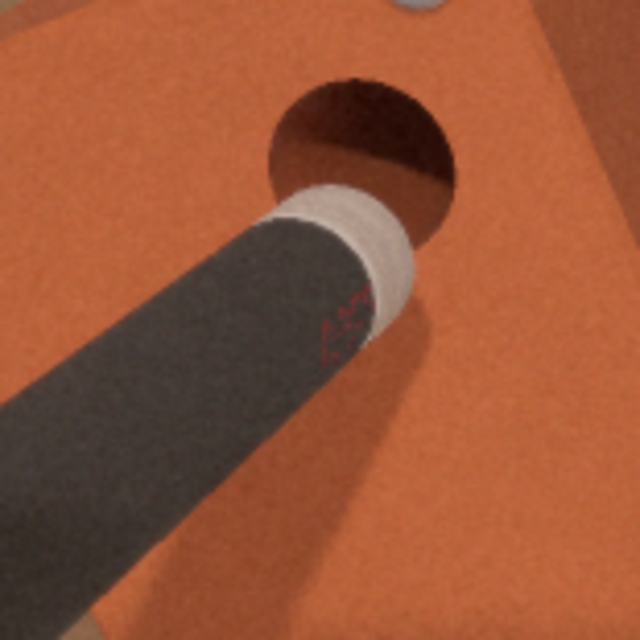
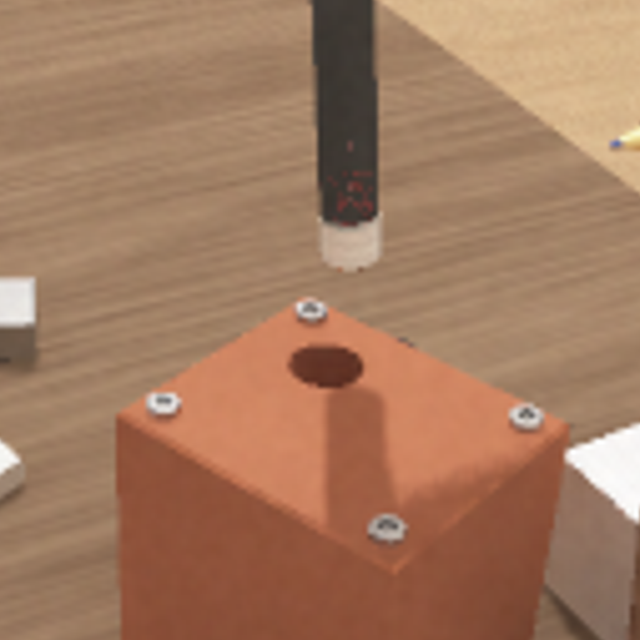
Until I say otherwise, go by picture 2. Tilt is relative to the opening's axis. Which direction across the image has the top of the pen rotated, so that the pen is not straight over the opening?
Left
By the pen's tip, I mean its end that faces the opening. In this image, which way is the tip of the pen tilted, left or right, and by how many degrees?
Right, 5 degrees
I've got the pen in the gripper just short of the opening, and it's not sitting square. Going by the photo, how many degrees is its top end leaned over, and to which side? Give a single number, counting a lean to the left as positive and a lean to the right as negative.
5°
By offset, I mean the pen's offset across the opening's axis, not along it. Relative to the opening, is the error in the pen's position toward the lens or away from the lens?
Away from the lens
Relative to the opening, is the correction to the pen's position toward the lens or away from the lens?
Toward the lens
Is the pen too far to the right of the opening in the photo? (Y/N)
Y
